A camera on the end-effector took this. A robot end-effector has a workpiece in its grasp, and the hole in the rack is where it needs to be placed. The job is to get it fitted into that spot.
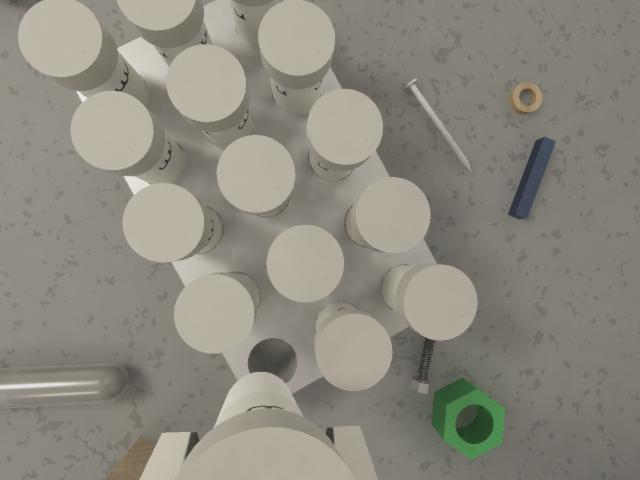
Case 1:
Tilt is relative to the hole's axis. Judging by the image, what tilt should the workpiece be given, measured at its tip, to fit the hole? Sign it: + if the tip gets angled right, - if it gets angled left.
3°
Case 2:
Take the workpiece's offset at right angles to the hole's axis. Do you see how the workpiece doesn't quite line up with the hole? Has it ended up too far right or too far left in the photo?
It's ended up too far left.
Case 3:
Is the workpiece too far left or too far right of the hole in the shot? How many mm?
Left, 1.6 mm
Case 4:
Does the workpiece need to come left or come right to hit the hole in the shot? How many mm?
Right, 1.6 mm
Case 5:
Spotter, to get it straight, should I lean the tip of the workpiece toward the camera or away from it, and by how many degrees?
Toward the camera, 13°
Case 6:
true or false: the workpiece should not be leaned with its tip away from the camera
true
